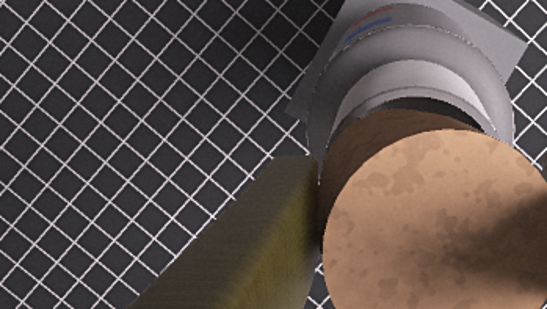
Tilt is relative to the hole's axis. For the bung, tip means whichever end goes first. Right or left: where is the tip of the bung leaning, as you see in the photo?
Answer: left

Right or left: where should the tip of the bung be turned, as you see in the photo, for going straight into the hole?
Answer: right

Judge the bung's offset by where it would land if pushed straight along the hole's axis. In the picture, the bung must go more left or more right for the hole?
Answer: More right

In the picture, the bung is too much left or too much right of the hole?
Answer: Too much left

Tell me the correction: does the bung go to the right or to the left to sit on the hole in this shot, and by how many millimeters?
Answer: To the right, 3.6 millimeters

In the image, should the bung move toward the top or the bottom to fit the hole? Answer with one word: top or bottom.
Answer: bottom
